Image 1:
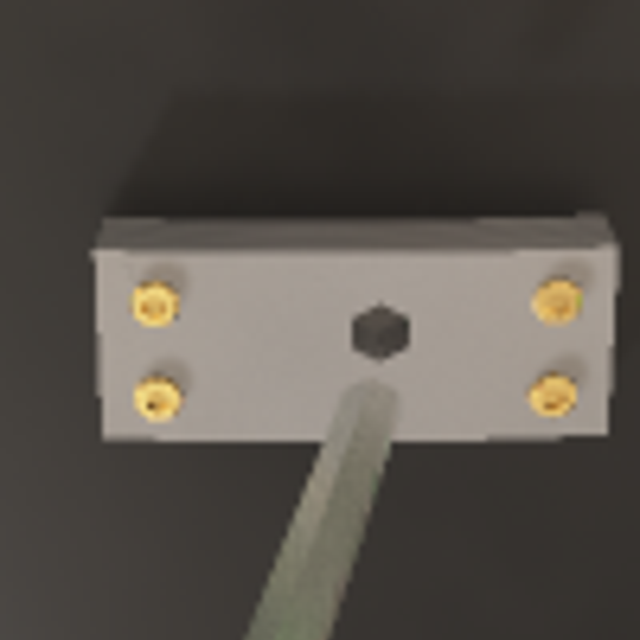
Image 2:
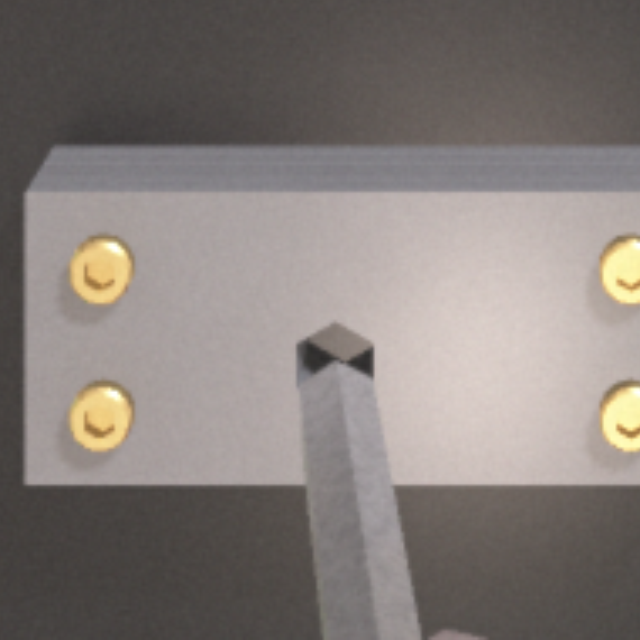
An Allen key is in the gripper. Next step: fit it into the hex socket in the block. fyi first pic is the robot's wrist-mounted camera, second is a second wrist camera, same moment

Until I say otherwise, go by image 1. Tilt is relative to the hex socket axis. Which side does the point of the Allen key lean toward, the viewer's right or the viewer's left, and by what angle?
The viewer's right, 11°

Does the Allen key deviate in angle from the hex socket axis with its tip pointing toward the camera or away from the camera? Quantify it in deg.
1° away

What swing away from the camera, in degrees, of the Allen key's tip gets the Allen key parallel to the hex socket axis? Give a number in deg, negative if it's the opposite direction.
-1

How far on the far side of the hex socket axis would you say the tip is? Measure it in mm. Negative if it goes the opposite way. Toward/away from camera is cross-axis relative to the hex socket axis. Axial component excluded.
2.4

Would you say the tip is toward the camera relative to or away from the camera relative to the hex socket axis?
Away
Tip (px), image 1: (372, 402)
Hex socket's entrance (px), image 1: (380, 333)
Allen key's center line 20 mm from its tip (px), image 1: (331, 519)
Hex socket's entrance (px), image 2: (335, 366)
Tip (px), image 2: (335, 400)
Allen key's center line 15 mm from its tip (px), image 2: (356, 536)
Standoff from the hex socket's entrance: 9.1 mm
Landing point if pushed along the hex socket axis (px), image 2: (349, 331)
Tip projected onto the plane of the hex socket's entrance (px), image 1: (369, 355)

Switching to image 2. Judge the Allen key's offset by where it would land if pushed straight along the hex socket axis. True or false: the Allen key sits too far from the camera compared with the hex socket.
False

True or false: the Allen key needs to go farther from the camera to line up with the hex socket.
True
